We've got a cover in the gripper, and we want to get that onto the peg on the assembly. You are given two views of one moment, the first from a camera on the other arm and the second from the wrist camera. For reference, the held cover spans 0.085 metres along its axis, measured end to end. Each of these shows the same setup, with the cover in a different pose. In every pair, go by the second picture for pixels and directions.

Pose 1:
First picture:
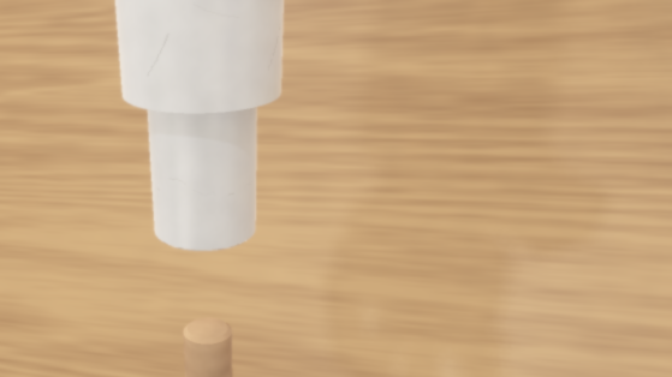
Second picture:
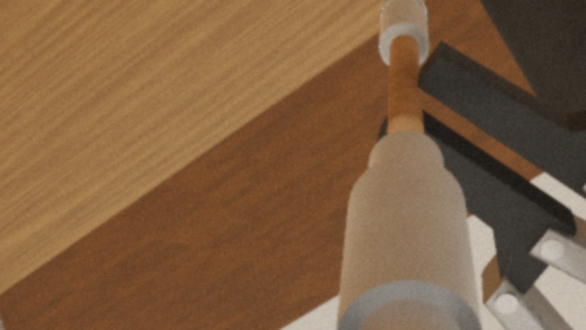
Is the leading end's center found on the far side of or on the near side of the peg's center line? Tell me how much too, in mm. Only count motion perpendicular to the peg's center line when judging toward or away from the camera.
0 mm
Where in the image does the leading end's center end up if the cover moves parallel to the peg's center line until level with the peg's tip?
[405, 132]

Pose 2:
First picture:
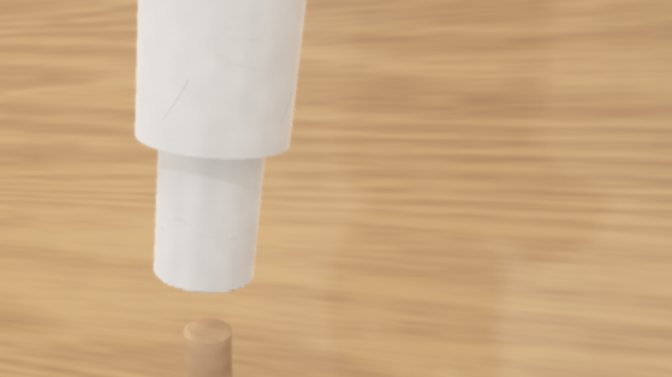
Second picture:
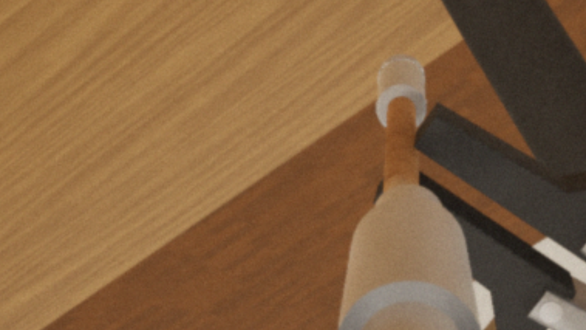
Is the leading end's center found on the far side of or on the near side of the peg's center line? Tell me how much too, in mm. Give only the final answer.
far side, 1 mm
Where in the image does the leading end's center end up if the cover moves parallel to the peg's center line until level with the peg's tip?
[407, 198]

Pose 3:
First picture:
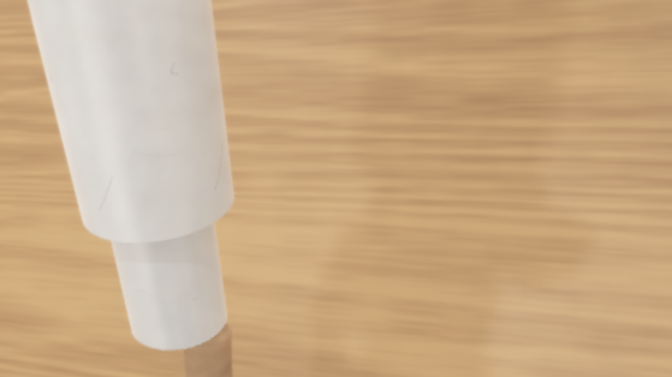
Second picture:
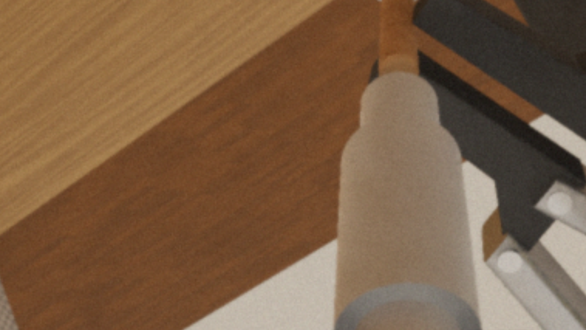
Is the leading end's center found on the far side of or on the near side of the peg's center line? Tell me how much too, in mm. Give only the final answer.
far side, 4 mm
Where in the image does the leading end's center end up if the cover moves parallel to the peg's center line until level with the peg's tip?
[399, 98]

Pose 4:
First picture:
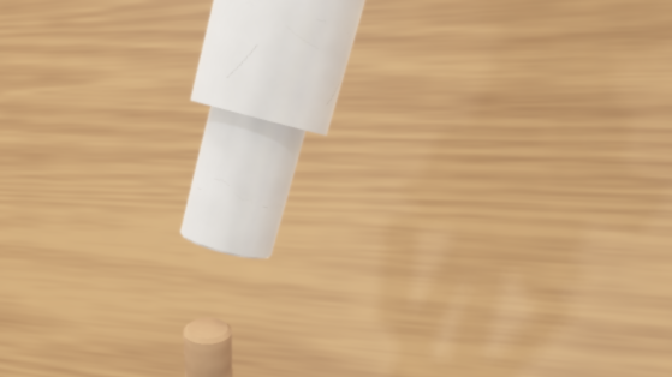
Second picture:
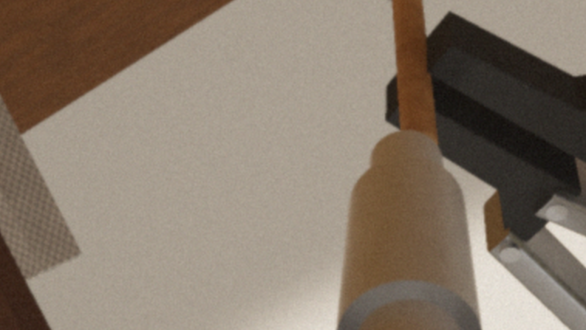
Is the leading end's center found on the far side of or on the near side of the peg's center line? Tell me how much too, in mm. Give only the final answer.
near side, 5 mm
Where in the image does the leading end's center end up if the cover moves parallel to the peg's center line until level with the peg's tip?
[403, 125]
